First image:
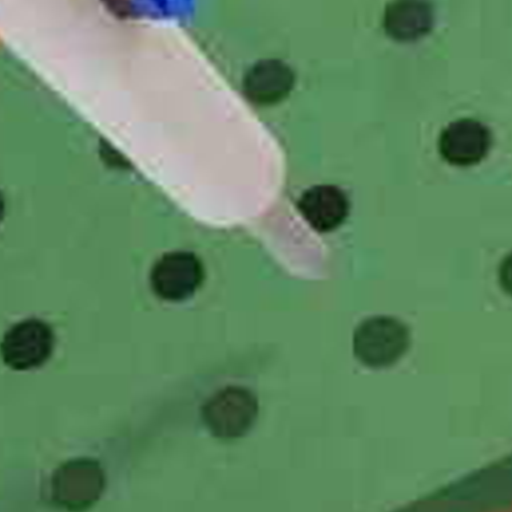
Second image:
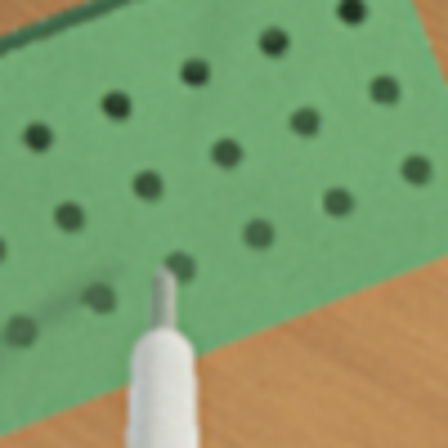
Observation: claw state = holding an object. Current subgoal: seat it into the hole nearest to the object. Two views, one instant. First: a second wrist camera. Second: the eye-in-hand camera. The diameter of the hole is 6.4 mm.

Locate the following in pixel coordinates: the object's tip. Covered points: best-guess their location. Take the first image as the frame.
[325, 275]
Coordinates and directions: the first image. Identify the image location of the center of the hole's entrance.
[377, 339]
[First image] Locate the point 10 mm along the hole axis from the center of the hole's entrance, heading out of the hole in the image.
[355, 317]
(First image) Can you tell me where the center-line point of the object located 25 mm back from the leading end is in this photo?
[260, 206]
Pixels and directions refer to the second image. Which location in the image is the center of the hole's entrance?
[179, 267]
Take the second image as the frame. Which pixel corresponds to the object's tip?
[163, 266]
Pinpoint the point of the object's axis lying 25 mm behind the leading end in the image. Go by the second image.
[163, 330]
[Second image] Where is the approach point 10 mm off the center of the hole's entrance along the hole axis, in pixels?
[179, 290]
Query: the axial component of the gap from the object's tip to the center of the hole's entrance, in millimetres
10
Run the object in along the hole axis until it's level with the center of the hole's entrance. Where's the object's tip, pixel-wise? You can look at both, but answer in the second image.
[163, 243]
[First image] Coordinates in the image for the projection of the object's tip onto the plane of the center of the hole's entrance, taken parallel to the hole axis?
[349, 300]
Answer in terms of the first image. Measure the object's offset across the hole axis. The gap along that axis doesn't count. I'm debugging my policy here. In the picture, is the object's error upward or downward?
Upward
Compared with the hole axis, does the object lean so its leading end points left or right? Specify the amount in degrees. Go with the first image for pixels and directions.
0 deg
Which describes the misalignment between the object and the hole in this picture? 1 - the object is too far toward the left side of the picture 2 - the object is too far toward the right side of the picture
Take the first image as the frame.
1
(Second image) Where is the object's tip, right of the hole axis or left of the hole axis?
Left
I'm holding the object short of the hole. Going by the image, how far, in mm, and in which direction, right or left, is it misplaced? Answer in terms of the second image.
3 mm, left
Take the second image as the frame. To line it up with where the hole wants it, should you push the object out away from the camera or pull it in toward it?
Push out
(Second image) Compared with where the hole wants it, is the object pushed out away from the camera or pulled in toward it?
Pulled in
